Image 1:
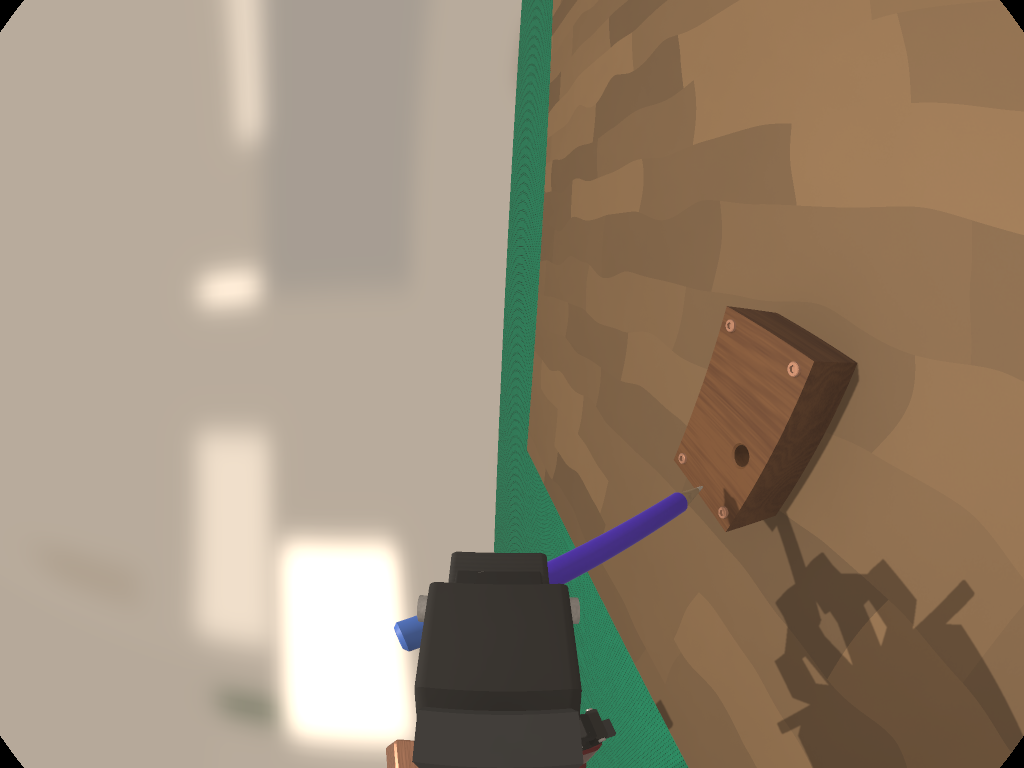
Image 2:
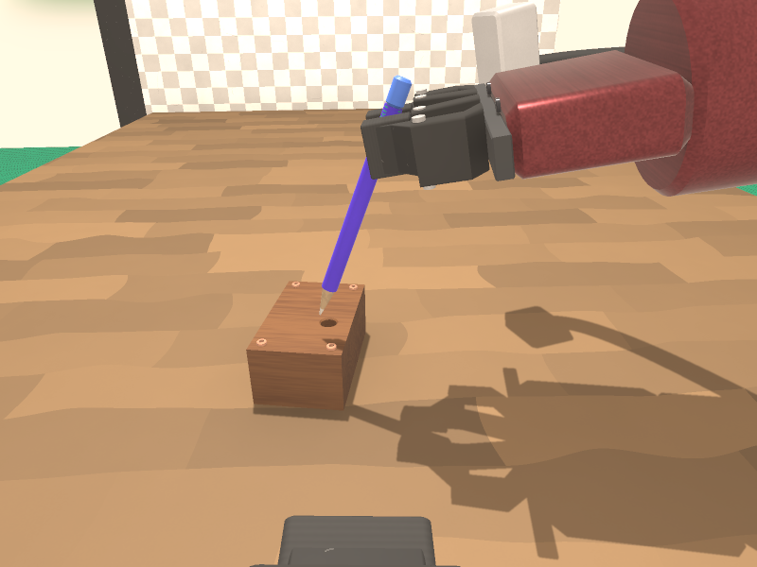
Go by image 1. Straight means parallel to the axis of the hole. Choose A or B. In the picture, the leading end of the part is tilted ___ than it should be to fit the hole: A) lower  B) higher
B

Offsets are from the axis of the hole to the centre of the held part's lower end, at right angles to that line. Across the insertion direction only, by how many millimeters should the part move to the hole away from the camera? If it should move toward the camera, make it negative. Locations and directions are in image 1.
-10.2 mm

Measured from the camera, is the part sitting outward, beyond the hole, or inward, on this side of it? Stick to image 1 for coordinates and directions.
Outward

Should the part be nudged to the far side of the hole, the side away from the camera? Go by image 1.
No

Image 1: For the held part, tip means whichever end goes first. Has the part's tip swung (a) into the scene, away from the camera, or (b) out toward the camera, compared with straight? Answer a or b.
a

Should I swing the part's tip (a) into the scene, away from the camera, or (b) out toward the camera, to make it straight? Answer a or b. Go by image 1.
b

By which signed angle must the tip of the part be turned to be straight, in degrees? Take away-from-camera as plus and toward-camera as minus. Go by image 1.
-15°

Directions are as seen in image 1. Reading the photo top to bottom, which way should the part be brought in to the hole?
Toward the top

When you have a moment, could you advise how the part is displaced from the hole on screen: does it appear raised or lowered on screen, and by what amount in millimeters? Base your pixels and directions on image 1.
Lowered, 8.1 mm

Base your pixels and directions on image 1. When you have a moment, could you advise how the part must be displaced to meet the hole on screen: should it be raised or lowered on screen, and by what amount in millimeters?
Raised, 8.1 mm
